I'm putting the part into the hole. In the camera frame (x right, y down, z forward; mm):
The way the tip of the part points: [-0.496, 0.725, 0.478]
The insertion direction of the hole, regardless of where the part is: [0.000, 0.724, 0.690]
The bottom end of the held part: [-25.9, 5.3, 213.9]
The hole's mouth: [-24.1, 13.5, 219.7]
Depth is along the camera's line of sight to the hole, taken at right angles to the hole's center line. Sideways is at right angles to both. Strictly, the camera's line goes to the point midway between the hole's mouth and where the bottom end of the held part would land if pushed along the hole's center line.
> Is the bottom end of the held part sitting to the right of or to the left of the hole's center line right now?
Left

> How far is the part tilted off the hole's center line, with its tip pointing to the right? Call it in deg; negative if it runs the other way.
-31.0

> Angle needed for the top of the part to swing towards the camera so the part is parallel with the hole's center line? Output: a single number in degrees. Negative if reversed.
4.7

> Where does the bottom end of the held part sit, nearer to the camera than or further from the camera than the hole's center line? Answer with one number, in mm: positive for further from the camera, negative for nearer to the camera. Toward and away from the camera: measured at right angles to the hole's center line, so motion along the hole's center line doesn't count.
1.7
